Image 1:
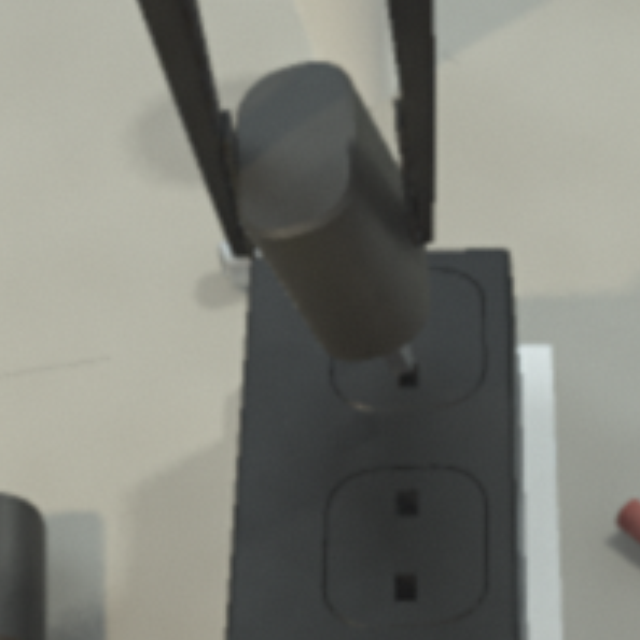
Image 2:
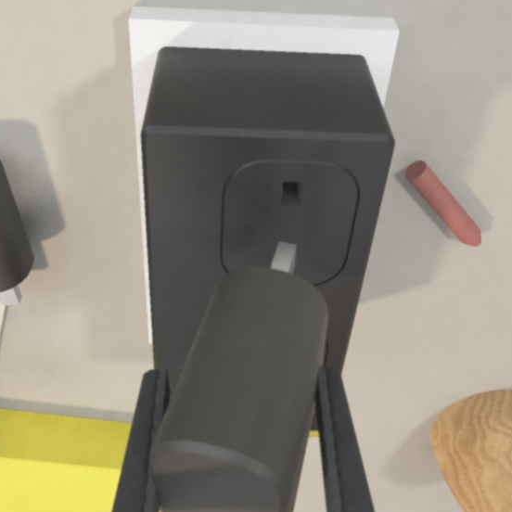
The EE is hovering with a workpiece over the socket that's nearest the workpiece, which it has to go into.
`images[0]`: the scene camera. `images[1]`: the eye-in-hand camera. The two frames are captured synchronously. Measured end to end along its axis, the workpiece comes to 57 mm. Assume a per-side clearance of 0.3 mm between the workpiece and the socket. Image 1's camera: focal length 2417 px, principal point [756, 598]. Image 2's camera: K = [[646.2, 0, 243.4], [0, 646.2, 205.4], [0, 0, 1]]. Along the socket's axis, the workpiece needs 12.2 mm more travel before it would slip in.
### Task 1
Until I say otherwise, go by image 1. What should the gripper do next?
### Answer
Swing the workpiece's rear end 16° to the right, pivoting on its tip. Turn it 3° clockwise, as seen from its rear end. Move the workpiece 1.3 mm to the right and 7.1 mm further from the camera. Then guide it straight in.

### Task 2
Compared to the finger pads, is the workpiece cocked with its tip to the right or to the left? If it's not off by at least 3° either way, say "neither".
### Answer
right
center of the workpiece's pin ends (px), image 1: [400, 323]
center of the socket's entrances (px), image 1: [408, 337]
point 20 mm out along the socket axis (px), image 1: [399, 273]
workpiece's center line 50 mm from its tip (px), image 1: [308, 168]
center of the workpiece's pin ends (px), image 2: [285, 283]
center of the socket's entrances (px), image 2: [287, 228]
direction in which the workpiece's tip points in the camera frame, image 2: [0.26, -0.64, 0.73]
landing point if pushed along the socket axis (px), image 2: [283, 249]
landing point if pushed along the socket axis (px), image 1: [406, 362]

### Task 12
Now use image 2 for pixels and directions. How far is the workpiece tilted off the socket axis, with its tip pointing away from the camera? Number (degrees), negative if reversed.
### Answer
-1

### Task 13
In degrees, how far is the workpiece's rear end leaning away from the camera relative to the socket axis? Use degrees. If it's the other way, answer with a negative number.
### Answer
1
